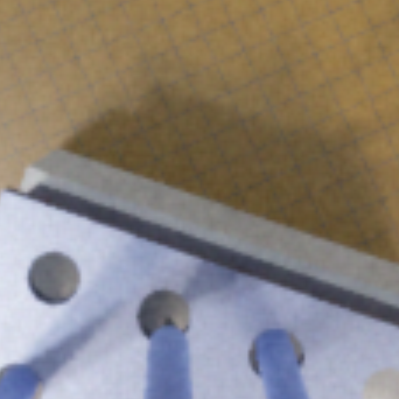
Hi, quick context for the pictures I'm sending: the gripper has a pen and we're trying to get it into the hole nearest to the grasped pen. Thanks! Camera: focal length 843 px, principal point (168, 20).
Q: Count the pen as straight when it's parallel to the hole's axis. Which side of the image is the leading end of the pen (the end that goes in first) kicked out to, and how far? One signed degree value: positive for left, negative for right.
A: 2°

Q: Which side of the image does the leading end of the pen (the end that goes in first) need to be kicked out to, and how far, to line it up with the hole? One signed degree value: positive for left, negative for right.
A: -2°
